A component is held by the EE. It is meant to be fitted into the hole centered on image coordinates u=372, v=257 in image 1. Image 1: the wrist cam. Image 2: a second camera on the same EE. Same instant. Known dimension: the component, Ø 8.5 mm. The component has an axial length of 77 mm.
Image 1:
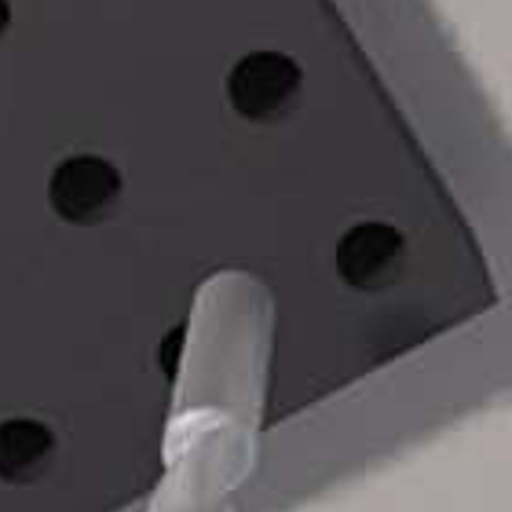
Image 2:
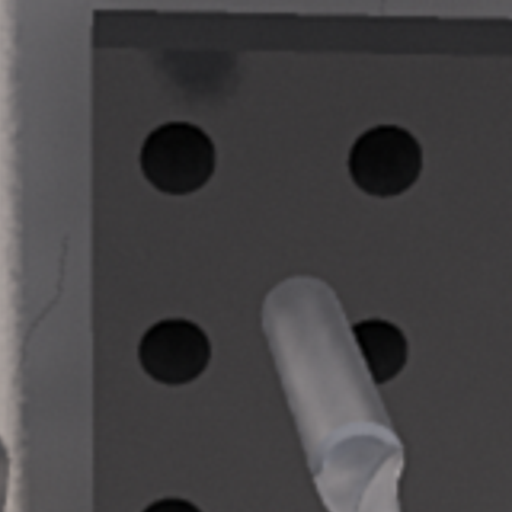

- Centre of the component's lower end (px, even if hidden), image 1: [234, 305]
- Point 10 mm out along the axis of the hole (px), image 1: [379, 291]
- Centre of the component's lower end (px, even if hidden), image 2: [299, 309]
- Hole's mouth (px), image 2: [178, 158]
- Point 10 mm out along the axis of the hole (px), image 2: [181, 184]
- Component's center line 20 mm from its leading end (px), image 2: [331, 393]
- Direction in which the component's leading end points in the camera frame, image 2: [-0.15, -0.45, 0.88]
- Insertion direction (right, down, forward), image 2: [-0.09, -0.40, 0.91]
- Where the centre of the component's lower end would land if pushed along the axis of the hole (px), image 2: [282, 247]
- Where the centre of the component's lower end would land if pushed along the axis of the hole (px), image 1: [233, 235]
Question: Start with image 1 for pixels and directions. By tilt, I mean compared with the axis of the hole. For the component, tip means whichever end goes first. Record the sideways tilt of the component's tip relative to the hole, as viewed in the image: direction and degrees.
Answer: Right, 4°
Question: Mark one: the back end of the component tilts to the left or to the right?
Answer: left
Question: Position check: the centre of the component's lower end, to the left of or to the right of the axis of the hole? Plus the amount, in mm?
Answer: 15.7 mm left
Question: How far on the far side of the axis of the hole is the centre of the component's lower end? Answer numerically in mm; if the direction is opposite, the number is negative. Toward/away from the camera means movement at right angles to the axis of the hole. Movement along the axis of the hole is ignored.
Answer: -4.6
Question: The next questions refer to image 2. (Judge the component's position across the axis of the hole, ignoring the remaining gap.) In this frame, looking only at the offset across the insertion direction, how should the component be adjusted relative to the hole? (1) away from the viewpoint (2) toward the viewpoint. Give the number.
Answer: 2
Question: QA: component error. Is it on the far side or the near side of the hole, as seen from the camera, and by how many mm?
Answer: Far side, 13.2 mm
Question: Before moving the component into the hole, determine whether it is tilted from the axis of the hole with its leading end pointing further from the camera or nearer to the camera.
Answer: Nearer
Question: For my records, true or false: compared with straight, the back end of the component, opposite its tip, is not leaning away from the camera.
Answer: False
